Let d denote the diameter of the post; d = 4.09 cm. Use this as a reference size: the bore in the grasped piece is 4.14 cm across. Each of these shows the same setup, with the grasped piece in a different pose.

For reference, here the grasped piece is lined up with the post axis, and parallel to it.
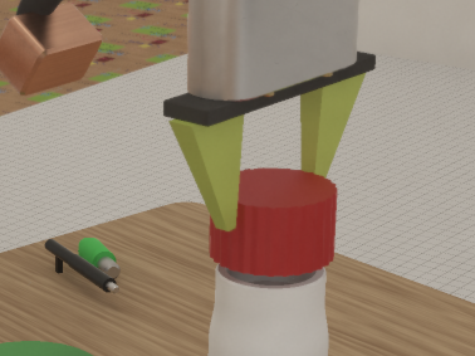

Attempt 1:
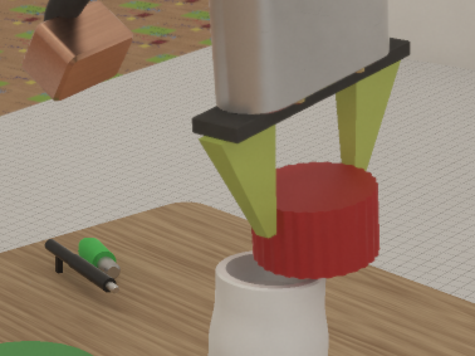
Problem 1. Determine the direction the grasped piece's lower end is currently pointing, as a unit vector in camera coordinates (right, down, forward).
[0.13, 0.89, 0.43]
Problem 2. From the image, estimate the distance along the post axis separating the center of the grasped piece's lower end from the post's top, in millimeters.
8
